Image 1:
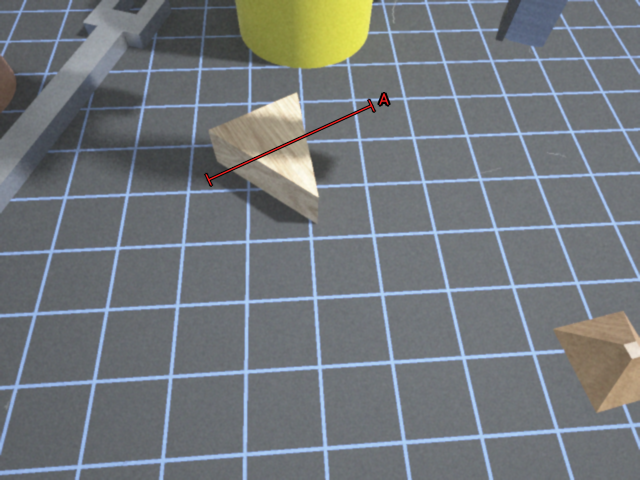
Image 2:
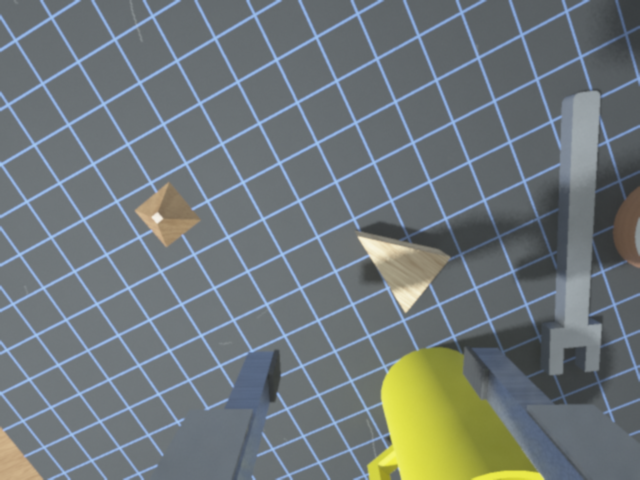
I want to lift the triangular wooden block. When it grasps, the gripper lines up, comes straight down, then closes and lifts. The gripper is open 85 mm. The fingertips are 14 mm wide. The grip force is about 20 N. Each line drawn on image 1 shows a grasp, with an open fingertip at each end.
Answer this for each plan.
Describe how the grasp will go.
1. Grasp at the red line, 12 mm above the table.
It's held firmly, and lifts cleanly.
